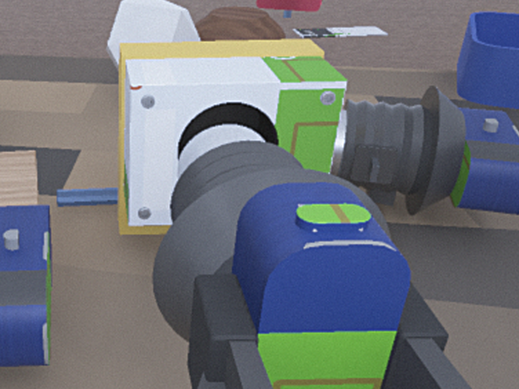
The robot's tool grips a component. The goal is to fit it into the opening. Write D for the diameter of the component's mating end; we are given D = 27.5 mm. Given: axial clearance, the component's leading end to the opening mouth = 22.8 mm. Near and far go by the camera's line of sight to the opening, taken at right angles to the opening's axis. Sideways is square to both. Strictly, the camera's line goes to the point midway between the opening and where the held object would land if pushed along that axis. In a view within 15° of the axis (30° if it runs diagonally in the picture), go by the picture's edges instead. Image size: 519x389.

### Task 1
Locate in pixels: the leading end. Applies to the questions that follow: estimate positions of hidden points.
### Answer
(222, 165)
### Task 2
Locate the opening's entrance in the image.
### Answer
(227, 149)
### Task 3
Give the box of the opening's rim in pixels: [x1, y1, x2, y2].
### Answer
[180, 105, 275, 190]
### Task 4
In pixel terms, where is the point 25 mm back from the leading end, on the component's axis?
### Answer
(242, 209)
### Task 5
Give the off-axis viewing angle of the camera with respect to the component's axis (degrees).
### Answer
30
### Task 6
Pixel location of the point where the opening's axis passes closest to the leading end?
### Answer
(243, 181)
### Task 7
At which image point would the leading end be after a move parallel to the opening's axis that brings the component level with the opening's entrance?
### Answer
(209, 134)
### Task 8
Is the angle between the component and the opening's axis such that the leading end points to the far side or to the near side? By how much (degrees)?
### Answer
1° to the near side
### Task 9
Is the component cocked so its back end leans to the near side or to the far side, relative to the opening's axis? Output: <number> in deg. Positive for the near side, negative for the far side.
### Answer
-1
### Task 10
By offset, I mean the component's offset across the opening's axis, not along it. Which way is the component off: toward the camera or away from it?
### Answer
Toward the camera, 8 mm.
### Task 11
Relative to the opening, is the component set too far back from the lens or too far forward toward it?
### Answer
Too far forward toward the lens, 8 mm.
